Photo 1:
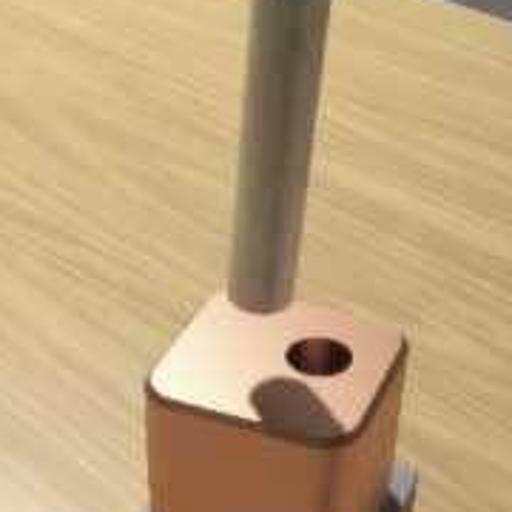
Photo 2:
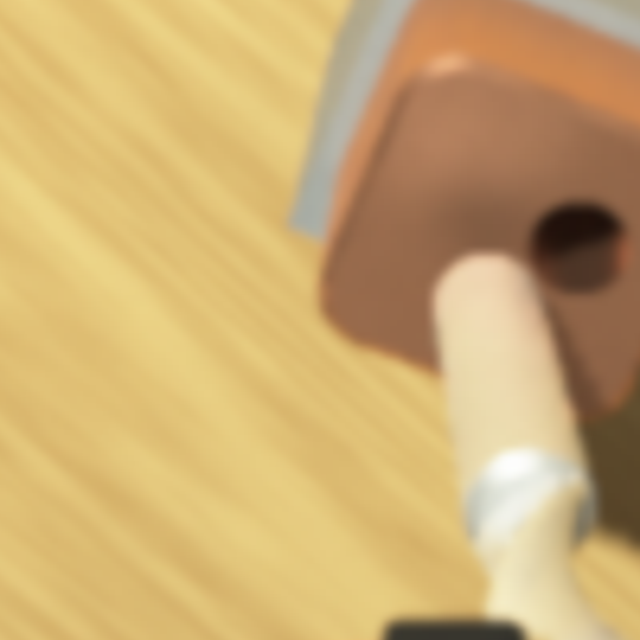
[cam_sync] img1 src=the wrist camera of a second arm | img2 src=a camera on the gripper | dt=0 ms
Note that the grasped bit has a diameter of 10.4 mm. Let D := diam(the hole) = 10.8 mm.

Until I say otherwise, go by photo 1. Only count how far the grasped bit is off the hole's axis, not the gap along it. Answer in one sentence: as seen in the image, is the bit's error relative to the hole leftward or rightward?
Its error is leftward.
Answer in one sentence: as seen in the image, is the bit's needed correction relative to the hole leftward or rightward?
Its needed correction is rightward.
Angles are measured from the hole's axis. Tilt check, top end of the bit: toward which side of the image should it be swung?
Left
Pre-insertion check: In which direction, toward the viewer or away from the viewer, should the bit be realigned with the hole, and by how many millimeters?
Away from the viewer, 1.8 mm
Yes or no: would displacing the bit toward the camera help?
No
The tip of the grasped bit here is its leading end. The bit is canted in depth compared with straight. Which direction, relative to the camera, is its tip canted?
Toward the camera
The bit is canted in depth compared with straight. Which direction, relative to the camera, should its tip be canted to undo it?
Away from the camera
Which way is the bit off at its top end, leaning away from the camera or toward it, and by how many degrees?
Away from the camera, 3°
